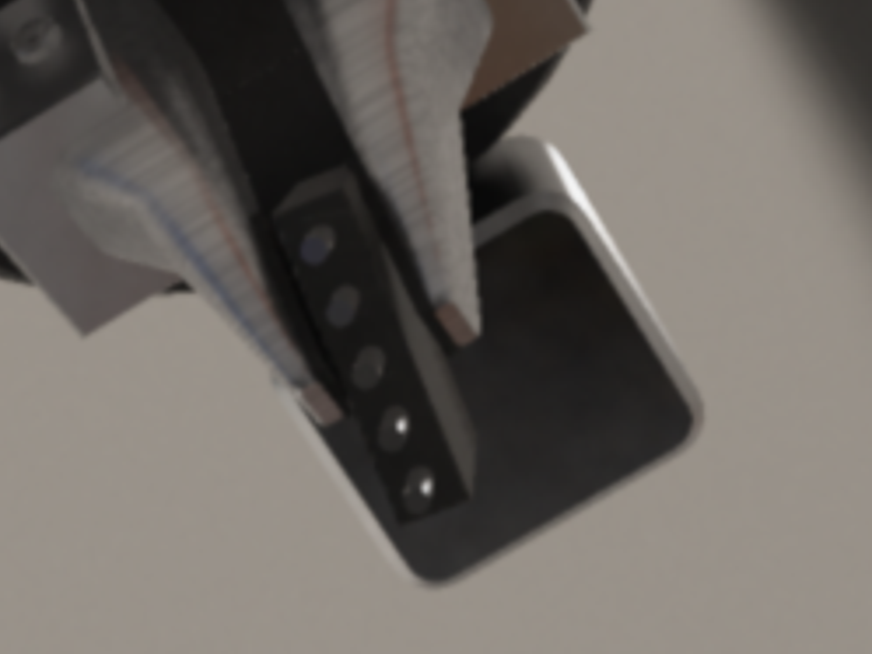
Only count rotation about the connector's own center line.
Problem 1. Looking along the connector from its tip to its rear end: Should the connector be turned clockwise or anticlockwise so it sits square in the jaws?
Anticlockwise
